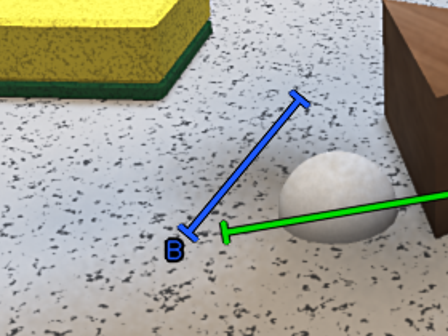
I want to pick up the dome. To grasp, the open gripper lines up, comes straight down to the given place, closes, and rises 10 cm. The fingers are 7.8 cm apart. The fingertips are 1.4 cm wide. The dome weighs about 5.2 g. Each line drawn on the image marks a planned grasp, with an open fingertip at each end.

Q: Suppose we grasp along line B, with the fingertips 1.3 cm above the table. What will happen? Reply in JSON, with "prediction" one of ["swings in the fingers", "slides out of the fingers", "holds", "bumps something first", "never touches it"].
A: {"prediction": "never touches it"}
